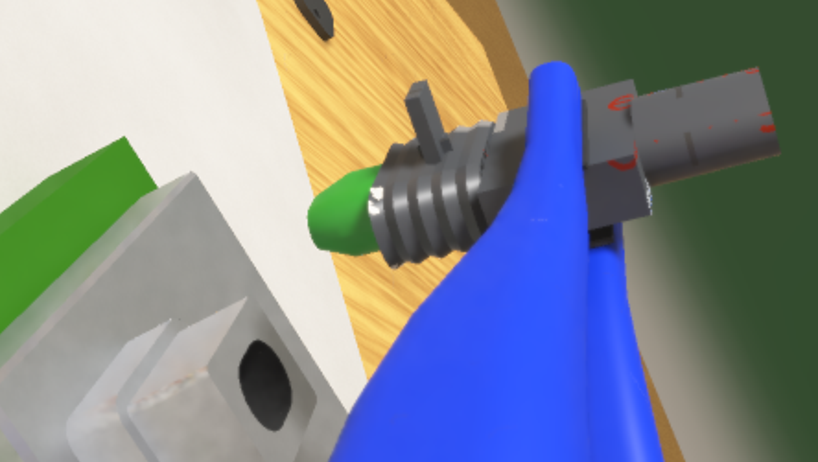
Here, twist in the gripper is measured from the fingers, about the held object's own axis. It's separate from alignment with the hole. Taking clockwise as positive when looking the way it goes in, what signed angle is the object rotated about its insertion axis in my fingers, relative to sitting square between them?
9°

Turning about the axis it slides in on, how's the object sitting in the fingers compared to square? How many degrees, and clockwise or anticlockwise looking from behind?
9 degrees clockwise

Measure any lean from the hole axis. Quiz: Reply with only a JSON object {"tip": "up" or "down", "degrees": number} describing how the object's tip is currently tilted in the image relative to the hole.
{"tip": "up", "degrees": 13}

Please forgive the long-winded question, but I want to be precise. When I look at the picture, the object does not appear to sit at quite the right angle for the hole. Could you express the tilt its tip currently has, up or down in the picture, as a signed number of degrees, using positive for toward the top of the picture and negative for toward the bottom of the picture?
+13°

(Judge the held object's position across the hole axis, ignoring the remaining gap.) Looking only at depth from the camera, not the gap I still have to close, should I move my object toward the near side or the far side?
Toward the far side.

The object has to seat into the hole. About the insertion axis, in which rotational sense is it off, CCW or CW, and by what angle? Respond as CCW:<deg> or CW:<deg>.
CCW:5

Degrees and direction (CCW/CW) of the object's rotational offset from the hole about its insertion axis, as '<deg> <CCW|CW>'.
5 CCW

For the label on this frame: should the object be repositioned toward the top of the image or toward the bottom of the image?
Bottom

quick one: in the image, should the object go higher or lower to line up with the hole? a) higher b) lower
b

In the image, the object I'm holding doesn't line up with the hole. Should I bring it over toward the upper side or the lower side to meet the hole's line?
lower
